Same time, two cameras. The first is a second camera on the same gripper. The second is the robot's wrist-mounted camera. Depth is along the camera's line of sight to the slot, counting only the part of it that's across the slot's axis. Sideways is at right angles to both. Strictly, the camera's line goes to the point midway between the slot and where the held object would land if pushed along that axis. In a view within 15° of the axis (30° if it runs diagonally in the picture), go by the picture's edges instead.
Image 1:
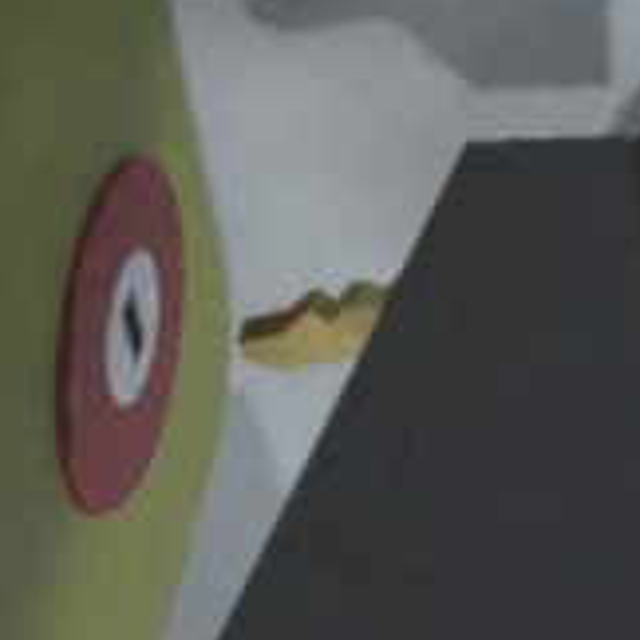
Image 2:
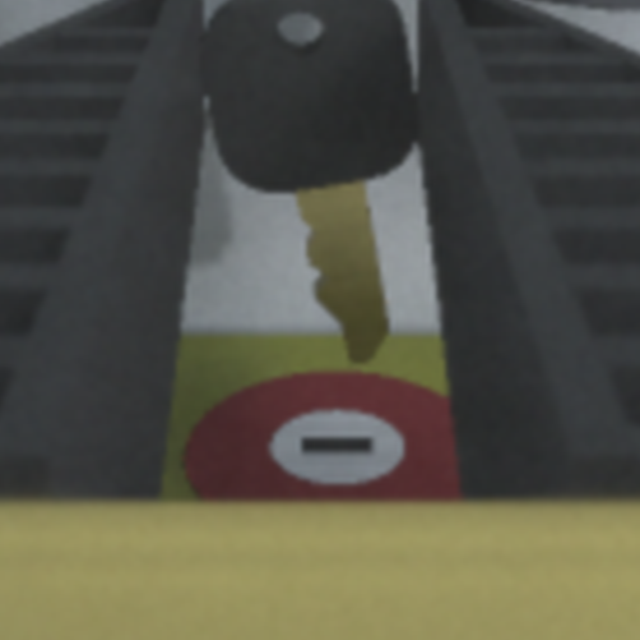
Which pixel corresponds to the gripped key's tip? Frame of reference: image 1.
(243, 339)

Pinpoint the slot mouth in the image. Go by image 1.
(133, 326)

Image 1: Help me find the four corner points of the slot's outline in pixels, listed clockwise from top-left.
(131, 285), (144, 339), (135, 366), (121, 313)

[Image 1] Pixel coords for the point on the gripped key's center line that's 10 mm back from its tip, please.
(349, 320)

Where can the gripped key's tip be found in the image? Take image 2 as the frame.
(360, 356)

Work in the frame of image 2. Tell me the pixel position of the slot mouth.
(337, 446)

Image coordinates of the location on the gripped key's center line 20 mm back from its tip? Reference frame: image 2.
(324, 159)

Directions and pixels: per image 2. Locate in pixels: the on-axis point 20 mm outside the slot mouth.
(338, 255)

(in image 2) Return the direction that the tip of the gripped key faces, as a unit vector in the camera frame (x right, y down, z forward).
[0.17, 0.94, 0.31]

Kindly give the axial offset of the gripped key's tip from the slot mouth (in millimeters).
9.6 mm

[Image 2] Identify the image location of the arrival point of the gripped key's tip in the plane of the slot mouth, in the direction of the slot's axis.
(359, 446)

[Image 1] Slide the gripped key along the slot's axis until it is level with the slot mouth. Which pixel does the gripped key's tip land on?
(137, 342)

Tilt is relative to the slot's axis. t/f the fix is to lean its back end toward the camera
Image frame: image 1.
false

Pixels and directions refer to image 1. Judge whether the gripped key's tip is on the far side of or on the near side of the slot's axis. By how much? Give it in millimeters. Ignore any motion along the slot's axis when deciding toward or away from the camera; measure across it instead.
far side, 1.6 mm

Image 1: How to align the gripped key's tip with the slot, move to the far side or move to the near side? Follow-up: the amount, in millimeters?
near side, 1.6 mm

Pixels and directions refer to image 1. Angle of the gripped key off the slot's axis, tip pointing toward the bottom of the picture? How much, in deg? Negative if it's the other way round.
7.1

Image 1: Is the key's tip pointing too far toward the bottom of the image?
Yes

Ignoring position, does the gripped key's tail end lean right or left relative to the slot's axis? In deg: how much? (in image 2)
left, 9.8°

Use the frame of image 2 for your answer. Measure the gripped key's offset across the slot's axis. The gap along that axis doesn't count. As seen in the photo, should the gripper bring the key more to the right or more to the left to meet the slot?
It should bring it more to the left.
